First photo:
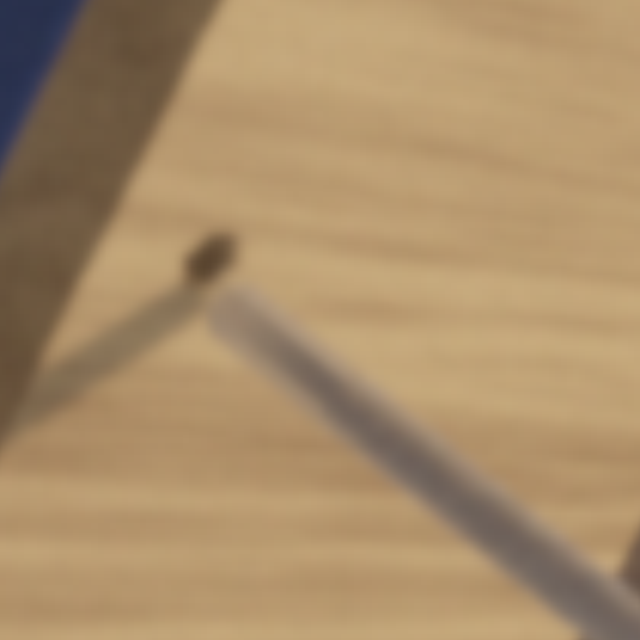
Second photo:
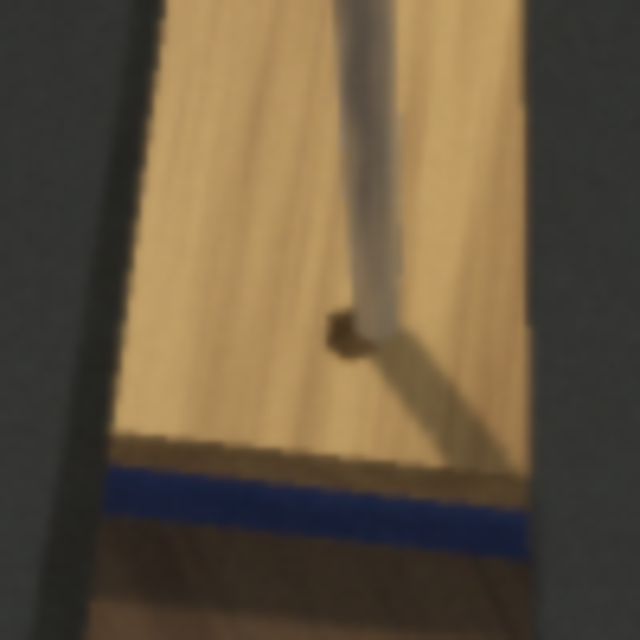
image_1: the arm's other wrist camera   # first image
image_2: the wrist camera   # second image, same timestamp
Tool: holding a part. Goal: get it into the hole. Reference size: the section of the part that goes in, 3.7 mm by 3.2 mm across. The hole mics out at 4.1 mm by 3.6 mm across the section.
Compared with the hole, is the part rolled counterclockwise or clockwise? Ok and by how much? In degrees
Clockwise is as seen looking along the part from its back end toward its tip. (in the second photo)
Unclear from this view: probably between 0° and 28° counterclockwise. I'd look again from closer, or from another side.
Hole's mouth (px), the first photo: [211, 262]
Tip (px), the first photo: [227, 306]
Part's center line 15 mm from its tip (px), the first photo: [409, 454]
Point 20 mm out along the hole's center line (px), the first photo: [456, 461]
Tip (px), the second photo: [378, 320]
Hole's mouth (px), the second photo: [353, 334]
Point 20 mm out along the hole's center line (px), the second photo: [346, 231]
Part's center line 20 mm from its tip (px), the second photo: [373, 215]
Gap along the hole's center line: 1.8 mm
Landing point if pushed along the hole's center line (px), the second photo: [378, 328]
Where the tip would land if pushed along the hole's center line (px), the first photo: [206, 289]

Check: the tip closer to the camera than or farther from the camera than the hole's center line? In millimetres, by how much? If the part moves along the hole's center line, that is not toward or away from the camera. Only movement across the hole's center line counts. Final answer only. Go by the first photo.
1.2 mm farther

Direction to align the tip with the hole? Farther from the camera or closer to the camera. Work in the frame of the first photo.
Closer
